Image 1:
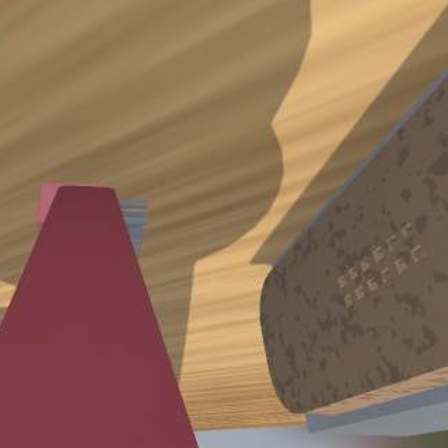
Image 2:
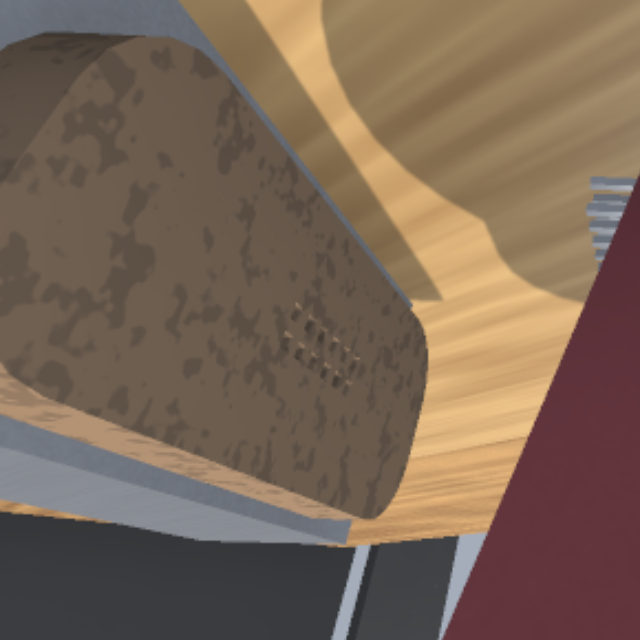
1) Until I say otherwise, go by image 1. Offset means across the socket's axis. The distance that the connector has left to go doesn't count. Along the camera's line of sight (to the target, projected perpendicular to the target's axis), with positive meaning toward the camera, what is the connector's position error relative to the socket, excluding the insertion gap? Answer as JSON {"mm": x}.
{"mm": -17}
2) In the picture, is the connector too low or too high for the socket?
It's too high in the picture.
